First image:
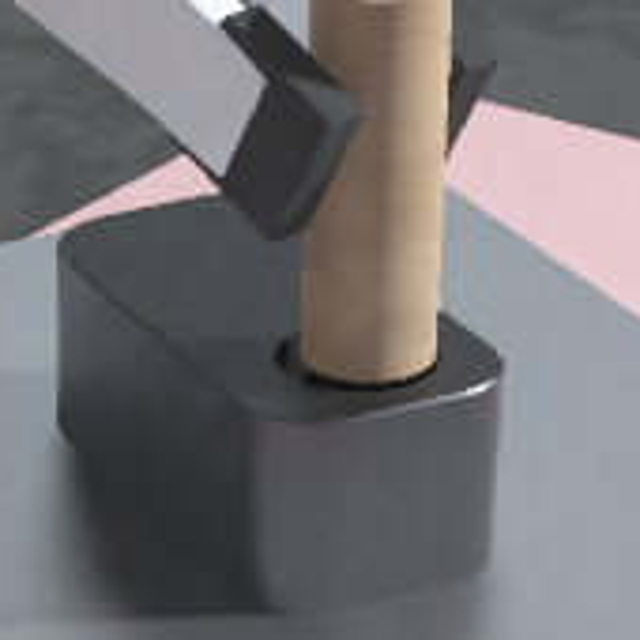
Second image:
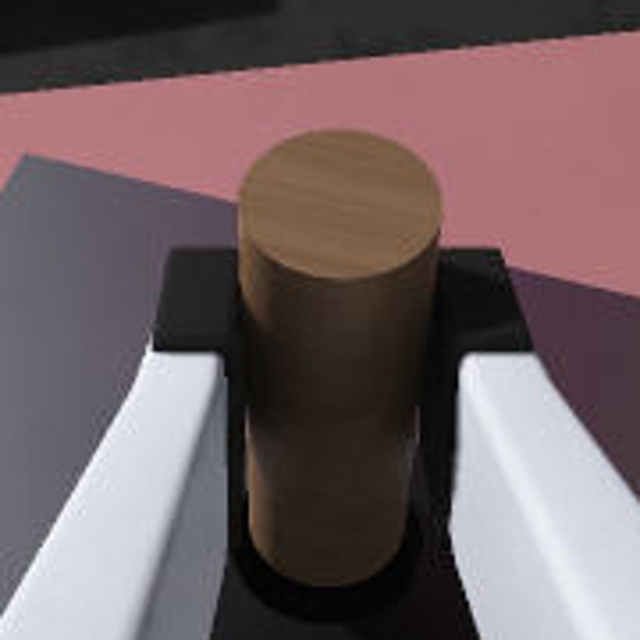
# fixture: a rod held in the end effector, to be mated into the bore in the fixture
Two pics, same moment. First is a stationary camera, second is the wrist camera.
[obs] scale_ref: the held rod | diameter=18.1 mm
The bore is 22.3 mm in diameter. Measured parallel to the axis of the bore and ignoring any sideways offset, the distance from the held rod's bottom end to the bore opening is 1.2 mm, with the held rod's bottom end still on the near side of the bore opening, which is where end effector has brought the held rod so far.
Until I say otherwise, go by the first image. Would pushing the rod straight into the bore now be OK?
Yes. It's lined up and straight, so push it straight in.
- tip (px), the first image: [367, 353]
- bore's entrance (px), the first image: [356, 356]
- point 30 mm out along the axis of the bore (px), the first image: [364, 148]
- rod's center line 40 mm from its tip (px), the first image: [378, 71]
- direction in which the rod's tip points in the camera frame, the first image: [0.06, 0.84, 0.54]
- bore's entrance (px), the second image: [326, 539]
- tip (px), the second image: [327, 518]
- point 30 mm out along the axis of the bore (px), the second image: [332, 384]
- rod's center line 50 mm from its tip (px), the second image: [339, 223]
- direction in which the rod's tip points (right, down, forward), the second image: [0.00, 0.60, 0.80]
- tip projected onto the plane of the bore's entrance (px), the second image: [326, 524]
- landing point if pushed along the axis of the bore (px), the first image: [367, 361]
